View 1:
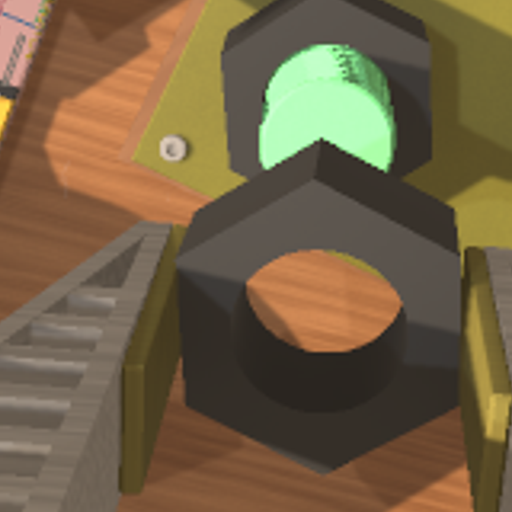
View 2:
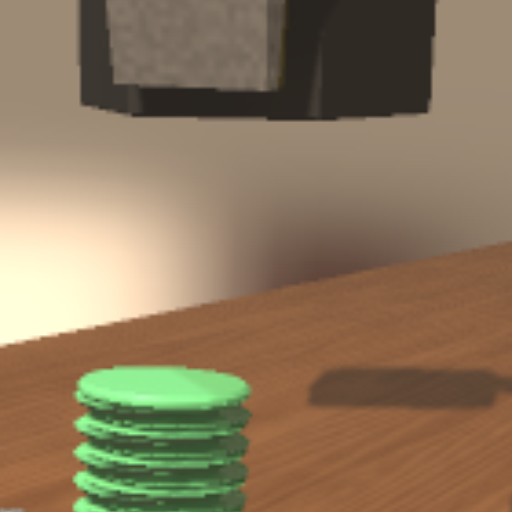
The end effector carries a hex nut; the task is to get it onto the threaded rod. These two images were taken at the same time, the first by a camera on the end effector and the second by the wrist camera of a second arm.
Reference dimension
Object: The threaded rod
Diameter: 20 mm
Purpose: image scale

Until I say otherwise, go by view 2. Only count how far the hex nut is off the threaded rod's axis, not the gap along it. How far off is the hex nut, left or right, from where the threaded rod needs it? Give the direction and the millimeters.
8.1 mm right
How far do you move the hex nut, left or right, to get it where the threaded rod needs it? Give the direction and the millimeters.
8.1 mm left
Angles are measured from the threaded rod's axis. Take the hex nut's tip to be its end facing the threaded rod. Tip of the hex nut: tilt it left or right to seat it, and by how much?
Left by 2°
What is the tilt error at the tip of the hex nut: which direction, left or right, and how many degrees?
Right, 2°
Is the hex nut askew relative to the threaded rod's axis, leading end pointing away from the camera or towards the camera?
away
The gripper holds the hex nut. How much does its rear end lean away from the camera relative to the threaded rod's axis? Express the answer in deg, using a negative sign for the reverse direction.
-2
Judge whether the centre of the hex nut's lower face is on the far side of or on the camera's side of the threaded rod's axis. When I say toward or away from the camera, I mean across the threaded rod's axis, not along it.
camera's side
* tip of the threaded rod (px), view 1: [327, 145]
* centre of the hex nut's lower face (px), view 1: [325, 278]
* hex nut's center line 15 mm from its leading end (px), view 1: [319, 326]
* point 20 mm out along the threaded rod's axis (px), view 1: [327, 191]
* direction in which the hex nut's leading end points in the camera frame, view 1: [0.09, -0.35, 0.93]
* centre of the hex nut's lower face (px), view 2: [251, 109]
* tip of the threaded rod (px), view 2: [164, 380]
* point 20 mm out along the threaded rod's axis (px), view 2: [171, 195]
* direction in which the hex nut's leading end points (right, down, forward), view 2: [-0.01, 0.94, 0.33]
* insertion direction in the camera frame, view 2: [-0.04, 0.96, 0.29]
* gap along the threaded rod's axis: 29.3 mm
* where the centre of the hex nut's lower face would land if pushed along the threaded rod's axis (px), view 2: [237, 387]
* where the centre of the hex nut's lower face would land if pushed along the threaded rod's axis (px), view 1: [325, 200]
